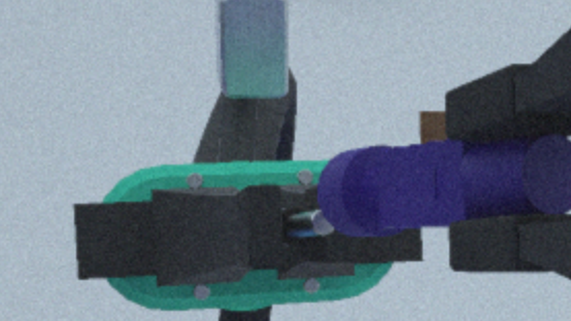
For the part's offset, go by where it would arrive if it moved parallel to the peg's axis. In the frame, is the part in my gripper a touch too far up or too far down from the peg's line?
up
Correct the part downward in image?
Yes
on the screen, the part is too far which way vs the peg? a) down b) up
b
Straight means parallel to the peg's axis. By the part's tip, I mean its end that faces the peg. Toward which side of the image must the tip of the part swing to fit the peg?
Right
